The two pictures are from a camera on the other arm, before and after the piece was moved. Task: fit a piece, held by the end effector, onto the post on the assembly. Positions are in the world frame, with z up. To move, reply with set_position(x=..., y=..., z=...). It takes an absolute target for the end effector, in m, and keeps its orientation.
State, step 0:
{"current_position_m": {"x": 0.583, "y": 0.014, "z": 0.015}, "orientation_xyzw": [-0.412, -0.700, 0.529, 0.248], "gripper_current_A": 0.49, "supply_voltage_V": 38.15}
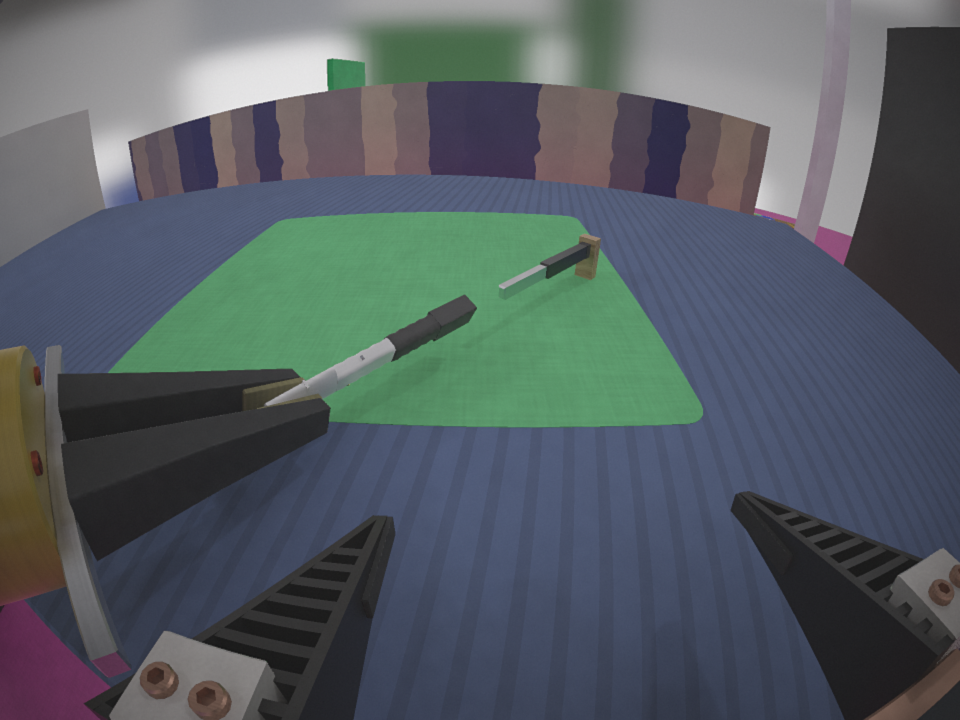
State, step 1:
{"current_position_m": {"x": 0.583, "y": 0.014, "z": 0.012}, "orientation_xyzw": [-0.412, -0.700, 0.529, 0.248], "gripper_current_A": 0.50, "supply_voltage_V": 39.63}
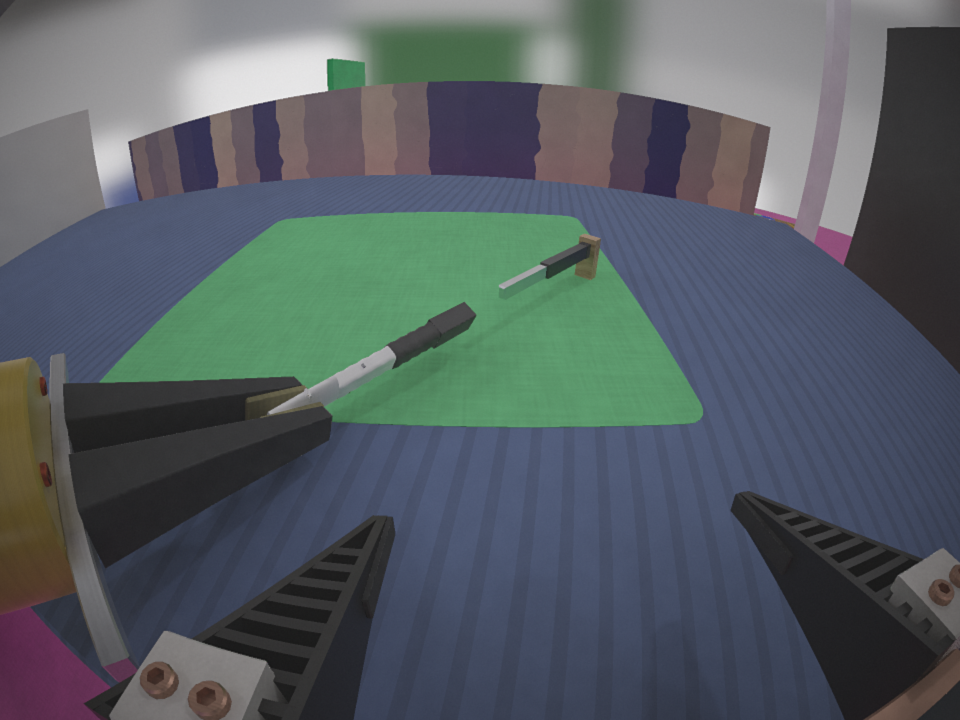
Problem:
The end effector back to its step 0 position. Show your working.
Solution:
Now at {"x": 0.583, "y": 0.014, "z": 0.012}
Move by {"x": 0.000, "y": 0.000, "z": 0.003}
x: 0.583 + 0.000 = 0.583
y: 0.014 + 0.000 = 0.014
z: 0.012 + 0.003 = 0.015
Answer: set_position(x=0.583, y=0.014, z=0.015)
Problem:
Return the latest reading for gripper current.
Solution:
0.50 A
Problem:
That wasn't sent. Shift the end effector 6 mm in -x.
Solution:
set_position(x=0.577, y=0.014, z=0.012)
